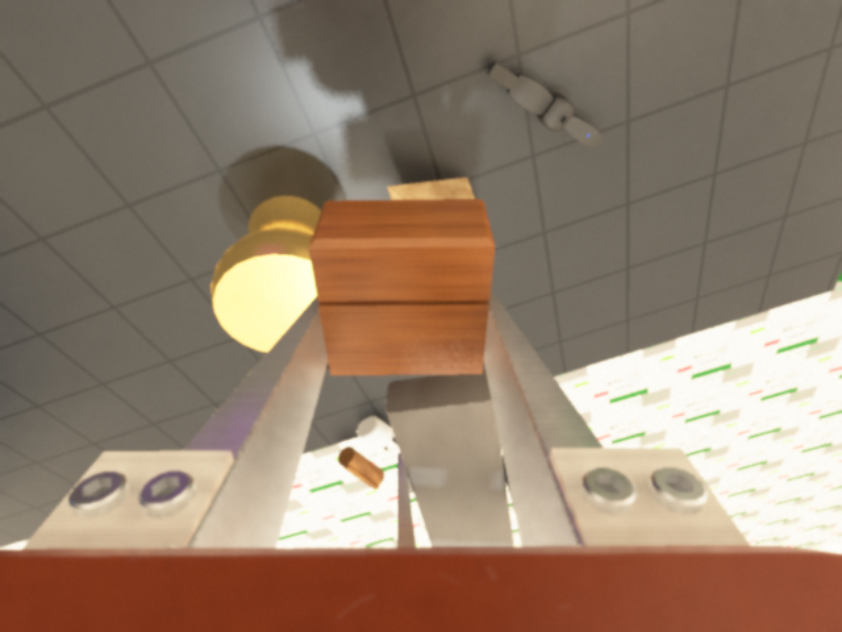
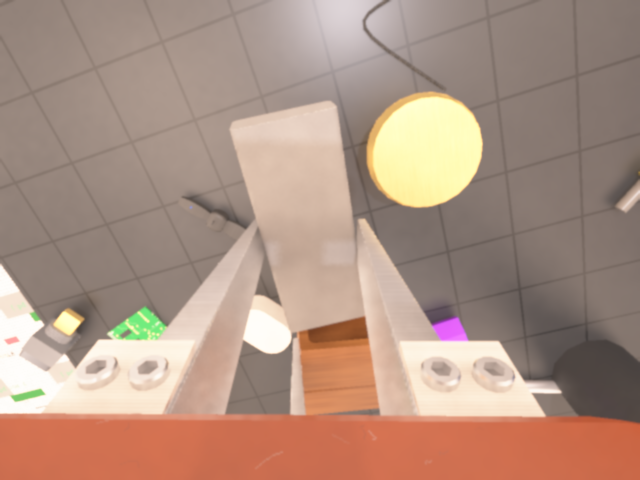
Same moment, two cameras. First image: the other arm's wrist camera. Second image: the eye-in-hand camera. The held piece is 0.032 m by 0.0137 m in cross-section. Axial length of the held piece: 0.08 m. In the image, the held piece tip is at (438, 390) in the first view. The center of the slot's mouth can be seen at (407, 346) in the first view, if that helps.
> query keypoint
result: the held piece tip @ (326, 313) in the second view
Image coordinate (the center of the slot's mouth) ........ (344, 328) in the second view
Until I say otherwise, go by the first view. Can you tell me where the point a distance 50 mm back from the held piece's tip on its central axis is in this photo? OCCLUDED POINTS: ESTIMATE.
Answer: (461, 488)
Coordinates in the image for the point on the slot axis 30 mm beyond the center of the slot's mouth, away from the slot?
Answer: (409, 414)
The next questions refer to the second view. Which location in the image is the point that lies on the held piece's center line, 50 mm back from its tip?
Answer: (302, 204)
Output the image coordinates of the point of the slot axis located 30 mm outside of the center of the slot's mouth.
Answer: (347, 270)
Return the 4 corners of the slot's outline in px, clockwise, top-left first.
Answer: (305, 320), (377, 315), (386, 337), (309, 343)
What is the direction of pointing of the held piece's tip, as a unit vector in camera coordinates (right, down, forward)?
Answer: [0.18, 0.84, 0.51]
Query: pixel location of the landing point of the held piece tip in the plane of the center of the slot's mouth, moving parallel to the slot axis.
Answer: (325, 338)
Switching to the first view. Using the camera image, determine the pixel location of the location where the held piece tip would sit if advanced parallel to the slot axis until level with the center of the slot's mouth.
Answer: (439, 358)
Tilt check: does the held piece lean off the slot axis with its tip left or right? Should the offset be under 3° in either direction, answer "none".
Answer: Left
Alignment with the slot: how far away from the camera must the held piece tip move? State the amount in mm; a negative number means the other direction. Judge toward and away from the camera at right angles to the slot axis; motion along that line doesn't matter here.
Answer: 5
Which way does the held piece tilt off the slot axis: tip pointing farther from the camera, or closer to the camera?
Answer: Farther
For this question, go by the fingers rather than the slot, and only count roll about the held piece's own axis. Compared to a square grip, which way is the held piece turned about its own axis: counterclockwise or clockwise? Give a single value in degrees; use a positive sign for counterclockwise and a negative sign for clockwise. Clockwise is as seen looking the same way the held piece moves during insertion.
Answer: 8
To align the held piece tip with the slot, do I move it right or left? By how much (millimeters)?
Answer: Left, 9 mm
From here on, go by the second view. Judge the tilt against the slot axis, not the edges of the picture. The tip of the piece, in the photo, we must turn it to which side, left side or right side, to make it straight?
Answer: left
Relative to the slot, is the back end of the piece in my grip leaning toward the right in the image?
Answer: No
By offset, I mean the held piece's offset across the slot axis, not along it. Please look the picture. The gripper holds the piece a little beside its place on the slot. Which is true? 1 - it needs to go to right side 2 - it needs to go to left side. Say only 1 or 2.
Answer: 1
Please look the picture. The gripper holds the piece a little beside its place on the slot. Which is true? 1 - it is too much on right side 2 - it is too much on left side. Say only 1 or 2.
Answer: 2
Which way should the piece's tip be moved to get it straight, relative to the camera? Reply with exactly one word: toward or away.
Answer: toward
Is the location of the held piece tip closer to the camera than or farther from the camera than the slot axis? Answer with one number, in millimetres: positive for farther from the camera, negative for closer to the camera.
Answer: -7
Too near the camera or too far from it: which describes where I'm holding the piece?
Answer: Too near the camera.
